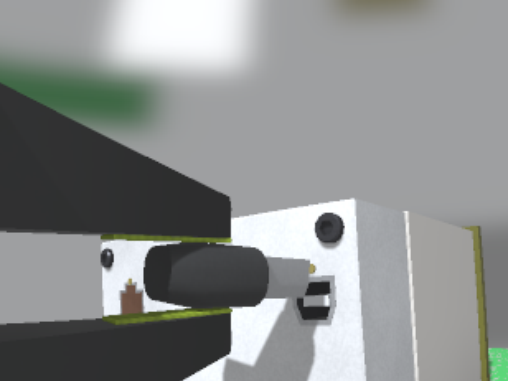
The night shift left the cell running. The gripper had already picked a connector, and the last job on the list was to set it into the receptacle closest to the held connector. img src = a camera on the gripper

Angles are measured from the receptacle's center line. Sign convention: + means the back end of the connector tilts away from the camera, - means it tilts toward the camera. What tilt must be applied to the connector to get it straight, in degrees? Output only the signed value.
-8
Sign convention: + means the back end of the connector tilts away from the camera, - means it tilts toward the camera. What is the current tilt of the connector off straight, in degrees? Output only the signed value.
+8
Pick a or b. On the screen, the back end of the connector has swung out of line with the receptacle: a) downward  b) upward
b
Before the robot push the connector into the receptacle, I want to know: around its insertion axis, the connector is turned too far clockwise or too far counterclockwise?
Too far clockwise
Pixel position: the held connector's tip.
(295, 278)
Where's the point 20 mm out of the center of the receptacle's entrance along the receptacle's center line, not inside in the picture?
(248, 307)
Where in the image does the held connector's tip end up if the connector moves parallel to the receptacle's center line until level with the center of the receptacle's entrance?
(311, 277)
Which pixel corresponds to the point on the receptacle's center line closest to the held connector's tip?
(296, 302)
